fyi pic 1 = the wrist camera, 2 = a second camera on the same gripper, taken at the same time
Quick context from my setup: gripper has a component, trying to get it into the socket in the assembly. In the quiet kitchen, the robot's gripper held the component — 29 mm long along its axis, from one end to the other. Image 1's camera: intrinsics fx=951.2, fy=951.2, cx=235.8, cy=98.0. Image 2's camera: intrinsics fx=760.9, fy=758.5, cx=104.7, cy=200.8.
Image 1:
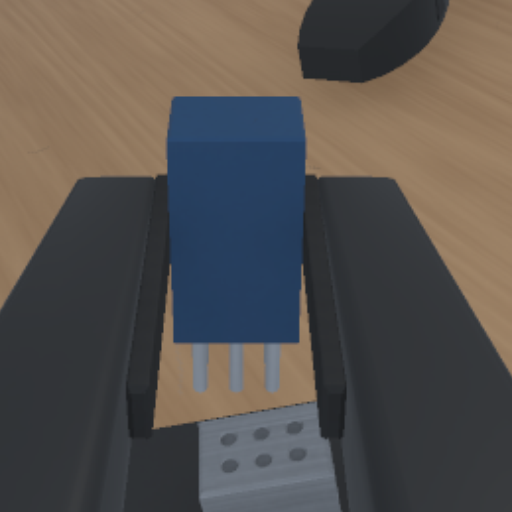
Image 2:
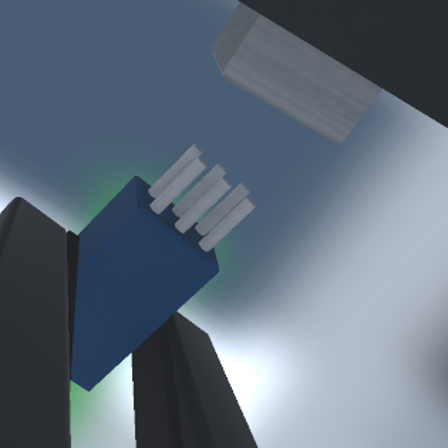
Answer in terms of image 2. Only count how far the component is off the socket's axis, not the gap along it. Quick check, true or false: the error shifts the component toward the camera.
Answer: False

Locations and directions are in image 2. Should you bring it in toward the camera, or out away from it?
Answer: In toward the camera
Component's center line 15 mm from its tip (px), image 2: [129, 267]

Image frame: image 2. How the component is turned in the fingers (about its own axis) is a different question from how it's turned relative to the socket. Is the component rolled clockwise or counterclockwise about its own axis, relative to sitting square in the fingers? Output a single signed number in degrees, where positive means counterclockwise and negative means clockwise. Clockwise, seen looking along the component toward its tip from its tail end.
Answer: 0.0
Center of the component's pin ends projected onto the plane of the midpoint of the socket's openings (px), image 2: [277, 98]
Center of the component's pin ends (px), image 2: [224, 174]
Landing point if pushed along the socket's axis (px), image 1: [253, 442]
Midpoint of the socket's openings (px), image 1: [262, 445]
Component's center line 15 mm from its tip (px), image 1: [236, 250]
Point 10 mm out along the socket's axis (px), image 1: [244, 373]
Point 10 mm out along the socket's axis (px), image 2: [215, 176]
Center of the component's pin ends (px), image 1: [236, 374]

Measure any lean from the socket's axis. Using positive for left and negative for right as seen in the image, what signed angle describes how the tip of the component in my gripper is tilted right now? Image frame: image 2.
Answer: -10.5°

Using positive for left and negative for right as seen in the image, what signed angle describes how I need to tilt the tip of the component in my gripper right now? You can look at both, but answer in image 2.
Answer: 10.5°
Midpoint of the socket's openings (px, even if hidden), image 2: [271, 96]

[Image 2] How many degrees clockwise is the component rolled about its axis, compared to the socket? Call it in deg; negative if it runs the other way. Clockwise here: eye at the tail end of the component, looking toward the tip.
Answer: 2.5

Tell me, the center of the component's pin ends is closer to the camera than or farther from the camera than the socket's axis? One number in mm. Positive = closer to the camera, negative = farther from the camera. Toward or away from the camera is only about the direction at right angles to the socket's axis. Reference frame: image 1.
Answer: -0.7

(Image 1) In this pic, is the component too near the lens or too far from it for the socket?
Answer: Too far
